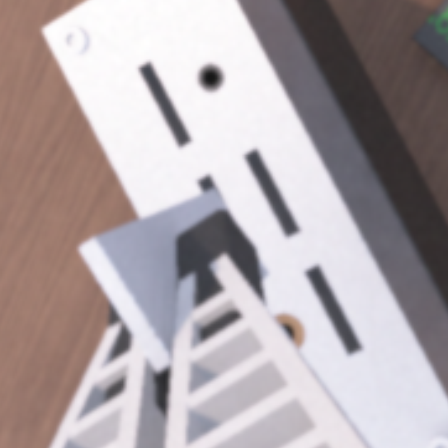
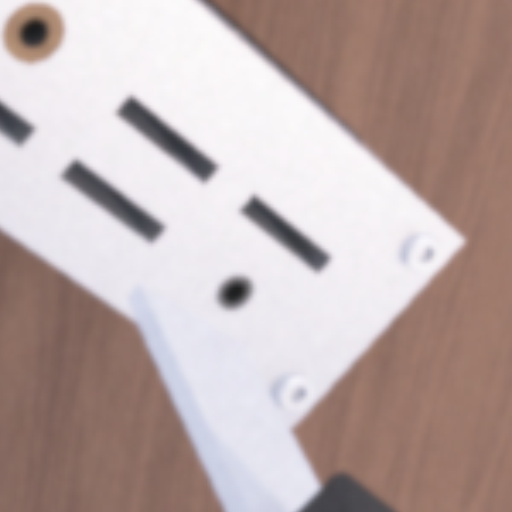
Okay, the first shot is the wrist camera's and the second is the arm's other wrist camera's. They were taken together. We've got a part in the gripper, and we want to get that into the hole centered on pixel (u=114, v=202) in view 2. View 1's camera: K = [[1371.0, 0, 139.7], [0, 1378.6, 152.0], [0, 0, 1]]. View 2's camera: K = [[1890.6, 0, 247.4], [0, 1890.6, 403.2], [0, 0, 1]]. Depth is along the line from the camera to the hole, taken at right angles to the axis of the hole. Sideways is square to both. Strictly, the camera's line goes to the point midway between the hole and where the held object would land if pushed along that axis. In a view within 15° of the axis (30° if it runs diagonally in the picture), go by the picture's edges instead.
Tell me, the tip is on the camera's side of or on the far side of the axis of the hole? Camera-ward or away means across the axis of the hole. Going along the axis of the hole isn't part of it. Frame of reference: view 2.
camera's side
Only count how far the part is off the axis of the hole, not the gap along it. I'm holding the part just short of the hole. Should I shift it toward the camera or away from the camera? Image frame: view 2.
I should shift it away from the camera.
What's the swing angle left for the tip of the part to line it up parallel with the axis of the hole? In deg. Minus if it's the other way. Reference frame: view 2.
7
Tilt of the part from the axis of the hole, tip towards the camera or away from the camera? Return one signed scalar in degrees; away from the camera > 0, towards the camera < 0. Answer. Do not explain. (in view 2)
-1
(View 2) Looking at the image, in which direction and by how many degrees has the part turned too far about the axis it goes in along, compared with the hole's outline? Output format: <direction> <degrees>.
counterclockwise 5
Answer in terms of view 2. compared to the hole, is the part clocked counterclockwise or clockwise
counterclockwise
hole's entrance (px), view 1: (271, 193)
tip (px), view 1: (236, 234)
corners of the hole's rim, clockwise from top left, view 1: (242, 155), (257, 146), (301, 231), (286, 239)
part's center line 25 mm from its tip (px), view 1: (209, 251)
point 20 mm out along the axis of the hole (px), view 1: (244, 206)
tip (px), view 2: (185, 320)
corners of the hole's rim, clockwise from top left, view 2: (75, 156), (168, 226), (151, 245), (57, 176)
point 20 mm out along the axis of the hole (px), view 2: (167, 270)
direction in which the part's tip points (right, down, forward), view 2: [-0.31, -0.61, 0.73]
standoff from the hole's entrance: 35.2 mm
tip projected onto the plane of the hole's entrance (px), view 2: (89, 194)
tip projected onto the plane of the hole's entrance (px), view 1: (285, 207)
